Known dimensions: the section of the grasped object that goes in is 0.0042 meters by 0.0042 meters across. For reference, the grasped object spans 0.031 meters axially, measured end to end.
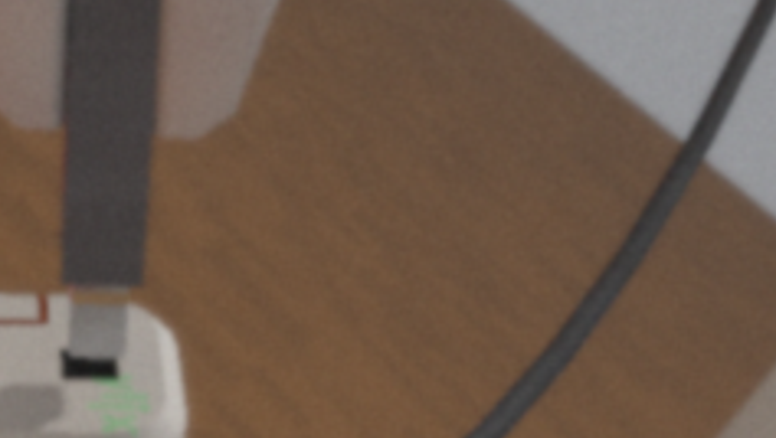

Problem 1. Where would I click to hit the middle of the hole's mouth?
(89, 364)
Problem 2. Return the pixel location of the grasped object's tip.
(96, 342)
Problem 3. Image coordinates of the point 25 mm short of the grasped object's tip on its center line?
(112, 34)
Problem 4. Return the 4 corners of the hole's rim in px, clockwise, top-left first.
(59, 347), (117, 348), (120, 381), (60, 380)
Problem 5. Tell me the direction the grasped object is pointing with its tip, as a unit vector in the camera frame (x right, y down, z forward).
[-0.03, 0.90, 0.44]
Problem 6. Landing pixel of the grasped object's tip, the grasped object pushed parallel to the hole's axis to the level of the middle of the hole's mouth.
(94, 371)
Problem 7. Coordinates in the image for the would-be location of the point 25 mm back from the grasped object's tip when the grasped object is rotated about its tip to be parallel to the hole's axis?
(112, 34)
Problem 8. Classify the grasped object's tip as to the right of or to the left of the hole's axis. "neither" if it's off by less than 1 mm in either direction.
neither
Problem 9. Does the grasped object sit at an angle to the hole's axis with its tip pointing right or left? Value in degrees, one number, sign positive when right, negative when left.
0
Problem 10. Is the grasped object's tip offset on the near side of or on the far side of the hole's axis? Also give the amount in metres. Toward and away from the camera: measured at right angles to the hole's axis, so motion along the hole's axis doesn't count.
near side, 0.0009 m
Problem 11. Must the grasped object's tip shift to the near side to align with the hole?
no
